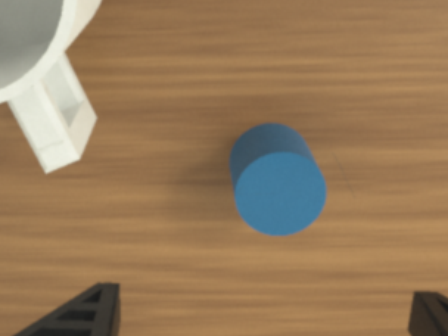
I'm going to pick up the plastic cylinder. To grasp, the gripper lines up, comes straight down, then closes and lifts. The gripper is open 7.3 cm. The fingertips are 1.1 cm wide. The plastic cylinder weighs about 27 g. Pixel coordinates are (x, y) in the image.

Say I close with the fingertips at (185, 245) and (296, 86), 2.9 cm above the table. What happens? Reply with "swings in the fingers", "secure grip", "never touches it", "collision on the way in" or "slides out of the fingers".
slides out of the fingers
